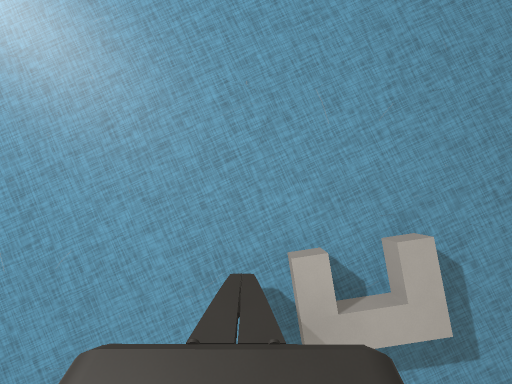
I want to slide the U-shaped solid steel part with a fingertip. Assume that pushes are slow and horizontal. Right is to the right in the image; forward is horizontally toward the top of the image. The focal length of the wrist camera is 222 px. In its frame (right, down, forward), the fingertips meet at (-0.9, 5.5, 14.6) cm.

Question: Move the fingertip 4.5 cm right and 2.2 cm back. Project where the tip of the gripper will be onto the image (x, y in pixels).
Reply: (311, 311)

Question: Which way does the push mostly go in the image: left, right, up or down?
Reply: right

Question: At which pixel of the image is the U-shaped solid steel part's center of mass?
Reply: (365, 299)

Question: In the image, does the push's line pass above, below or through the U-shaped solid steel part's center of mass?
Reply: Below it

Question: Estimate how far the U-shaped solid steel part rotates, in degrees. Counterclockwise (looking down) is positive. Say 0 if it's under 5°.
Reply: 11

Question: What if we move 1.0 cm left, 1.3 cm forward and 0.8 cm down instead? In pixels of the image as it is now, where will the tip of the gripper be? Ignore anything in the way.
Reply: (228, 253)

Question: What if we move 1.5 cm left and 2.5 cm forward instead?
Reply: (219, 238)
